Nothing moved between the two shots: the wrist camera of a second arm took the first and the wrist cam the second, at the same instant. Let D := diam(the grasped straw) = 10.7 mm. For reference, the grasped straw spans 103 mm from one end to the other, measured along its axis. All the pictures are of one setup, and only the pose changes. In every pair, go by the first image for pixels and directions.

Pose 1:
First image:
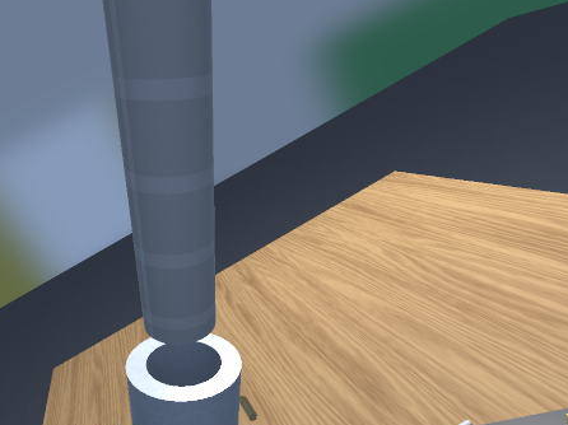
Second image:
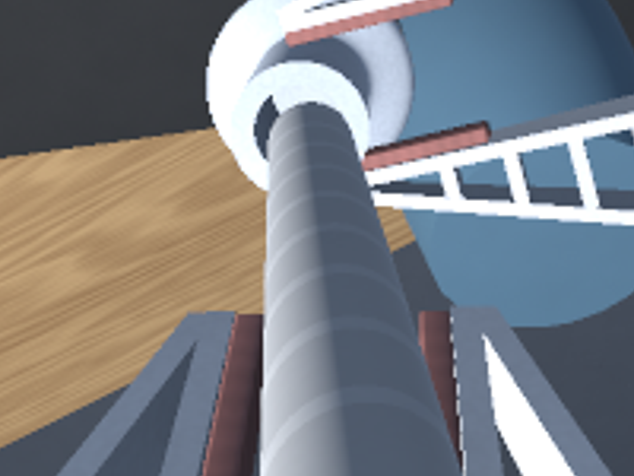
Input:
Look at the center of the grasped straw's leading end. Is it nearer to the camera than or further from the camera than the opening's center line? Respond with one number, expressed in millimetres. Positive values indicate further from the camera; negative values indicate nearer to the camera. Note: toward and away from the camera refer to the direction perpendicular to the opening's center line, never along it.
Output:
-1.9
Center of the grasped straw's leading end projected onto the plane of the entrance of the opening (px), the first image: (181, 368)

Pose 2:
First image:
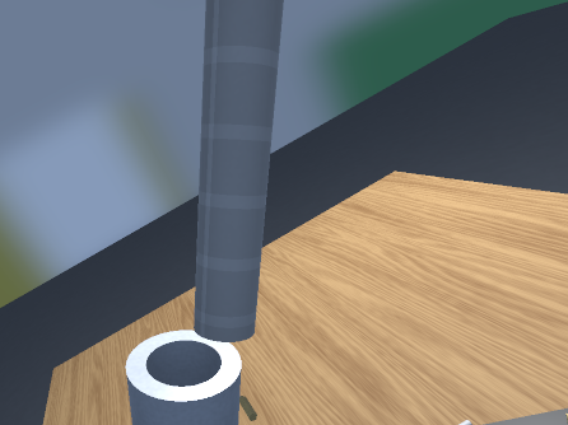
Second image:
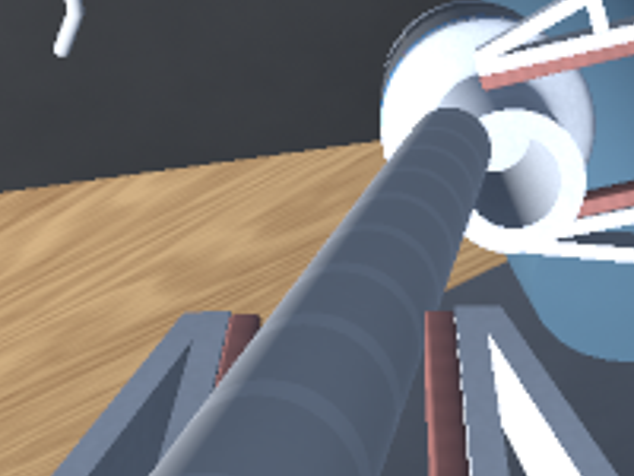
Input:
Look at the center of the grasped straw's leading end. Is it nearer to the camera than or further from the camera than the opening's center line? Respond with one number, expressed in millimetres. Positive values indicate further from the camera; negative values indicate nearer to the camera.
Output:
6.8
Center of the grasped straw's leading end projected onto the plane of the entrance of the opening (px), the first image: (224, 338)

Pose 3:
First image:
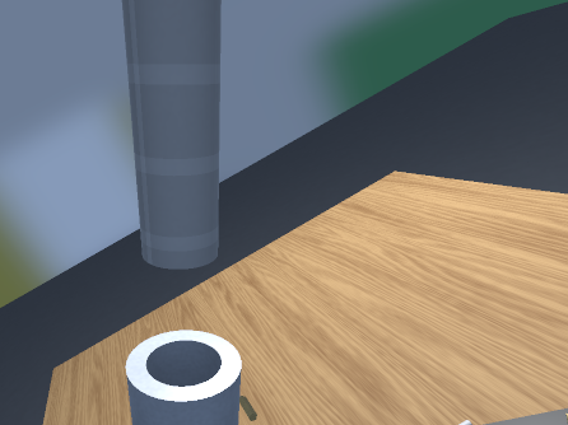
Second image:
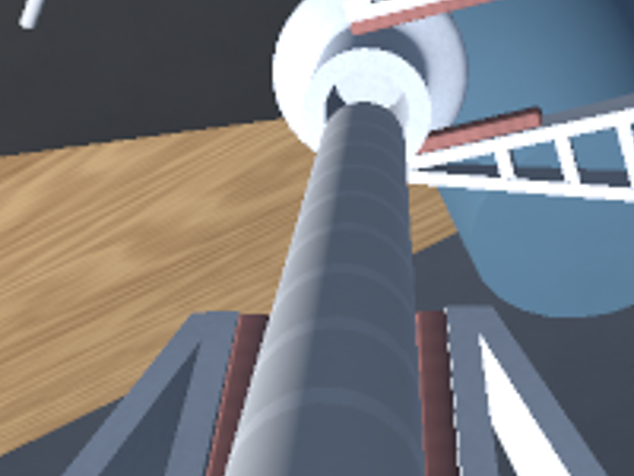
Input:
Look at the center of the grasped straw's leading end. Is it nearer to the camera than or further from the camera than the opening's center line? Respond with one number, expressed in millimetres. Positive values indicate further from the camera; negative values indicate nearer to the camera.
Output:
0.0
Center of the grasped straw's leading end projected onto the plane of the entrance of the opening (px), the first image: (183, 361)
